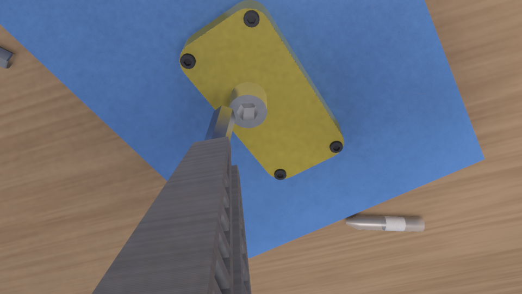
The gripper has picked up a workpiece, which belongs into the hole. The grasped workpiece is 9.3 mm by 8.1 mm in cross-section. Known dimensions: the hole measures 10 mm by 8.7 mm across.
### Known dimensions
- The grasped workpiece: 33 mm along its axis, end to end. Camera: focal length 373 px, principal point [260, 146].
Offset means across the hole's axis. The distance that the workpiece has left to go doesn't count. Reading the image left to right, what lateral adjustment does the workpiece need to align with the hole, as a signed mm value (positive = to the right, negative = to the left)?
+10 mm
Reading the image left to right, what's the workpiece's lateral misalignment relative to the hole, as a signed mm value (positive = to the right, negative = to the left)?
-10 mm
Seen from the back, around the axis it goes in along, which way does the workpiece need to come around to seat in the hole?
Counterclockwise
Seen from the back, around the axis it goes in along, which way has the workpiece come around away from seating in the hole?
Clockwise
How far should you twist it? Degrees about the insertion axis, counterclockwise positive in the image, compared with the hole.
+22
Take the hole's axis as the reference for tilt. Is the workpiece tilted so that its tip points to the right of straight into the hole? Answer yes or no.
yes
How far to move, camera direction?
4 mm away from the camera.
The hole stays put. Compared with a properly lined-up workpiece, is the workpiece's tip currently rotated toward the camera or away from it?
The tip is rotated 5° toward the camera.
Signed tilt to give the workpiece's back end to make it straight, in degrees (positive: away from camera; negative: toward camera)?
-5°
